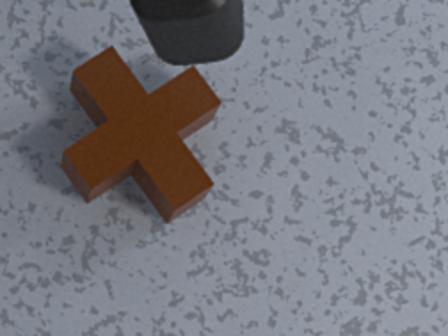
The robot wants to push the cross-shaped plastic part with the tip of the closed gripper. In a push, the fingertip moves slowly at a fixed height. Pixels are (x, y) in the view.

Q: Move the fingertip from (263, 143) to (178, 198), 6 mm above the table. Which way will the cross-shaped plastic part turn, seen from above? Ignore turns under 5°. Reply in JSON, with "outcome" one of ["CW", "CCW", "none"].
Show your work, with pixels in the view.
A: In the view, it goes mostly left.
The center of mass is at (139, 135). Projected to the push's height, it's at (137, 141).
The push's line passes below the center of mass.
Pushing left, below the center of mass, turns it clockwise.
Answer: {"outcome": "CW"}
